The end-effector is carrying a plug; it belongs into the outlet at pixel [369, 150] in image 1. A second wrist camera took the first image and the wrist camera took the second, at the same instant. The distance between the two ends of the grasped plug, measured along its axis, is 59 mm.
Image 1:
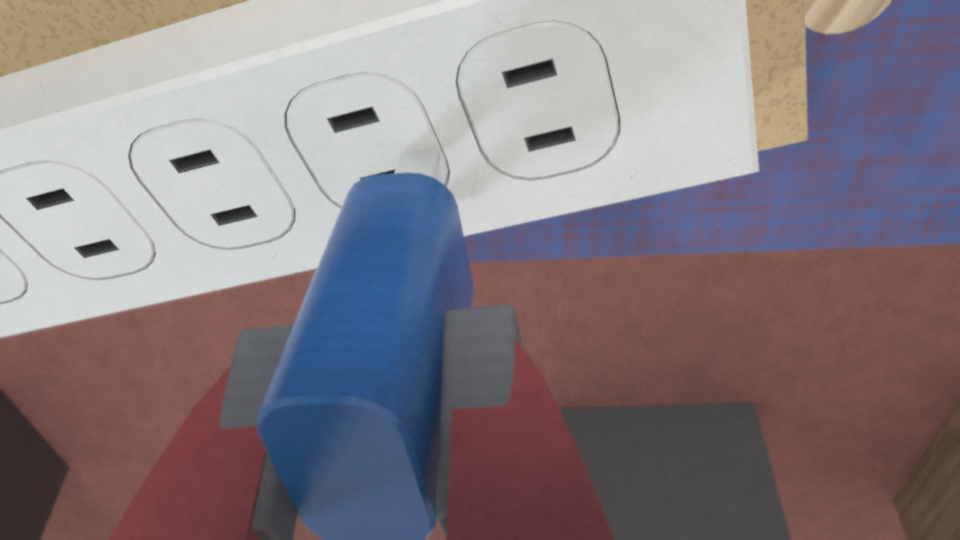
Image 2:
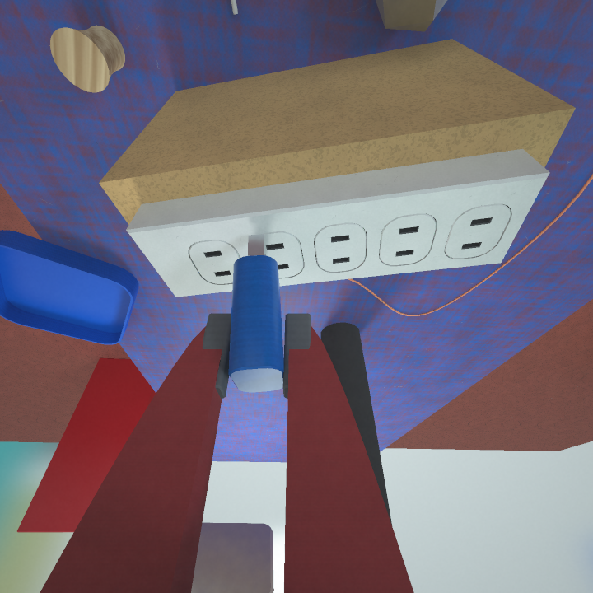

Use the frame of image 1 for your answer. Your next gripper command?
Tilt the plug's rear end 6° right and 6° away from the camera, pivoting on its tip. Turn it 9° counterclockwise, as seen from its rear end. Move the plug 10.3 mm left and 4.9 mm toward the camera. Then guide it straight in.
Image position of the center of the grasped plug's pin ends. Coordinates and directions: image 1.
[428, 186]
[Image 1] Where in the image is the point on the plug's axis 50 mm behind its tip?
[365, 420]
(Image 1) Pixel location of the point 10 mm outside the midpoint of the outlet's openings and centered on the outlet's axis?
[362, 191]
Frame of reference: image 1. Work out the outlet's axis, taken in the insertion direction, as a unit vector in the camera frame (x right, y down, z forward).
[0.01, -0.73, 0.68]
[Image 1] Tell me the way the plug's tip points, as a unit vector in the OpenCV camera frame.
[0.10, -0.64, 0.76]
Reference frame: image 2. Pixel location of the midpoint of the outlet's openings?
[277, 257]
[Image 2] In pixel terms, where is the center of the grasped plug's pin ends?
[257, 245]
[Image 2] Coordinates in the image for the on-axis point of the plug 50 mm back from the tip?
[258, 356]
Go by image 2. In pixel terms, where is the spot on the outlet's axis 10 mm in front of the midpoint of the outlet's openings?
[277, 272]
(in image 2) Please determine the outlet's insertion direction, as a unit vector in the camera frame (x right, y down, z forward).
[0.00, -0.77, 0.64]
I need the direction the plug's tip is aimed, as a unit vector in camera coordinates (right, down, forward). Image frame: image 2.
[-0.08, -0.85, 0.53]
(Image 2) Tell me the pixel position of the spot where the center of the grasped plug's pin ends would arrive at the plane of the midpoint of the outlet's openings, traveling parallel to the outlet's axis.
[258, 243]
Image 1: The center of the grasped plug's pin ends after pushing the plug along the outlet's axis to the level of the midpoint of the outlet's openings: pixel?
[429, 181]
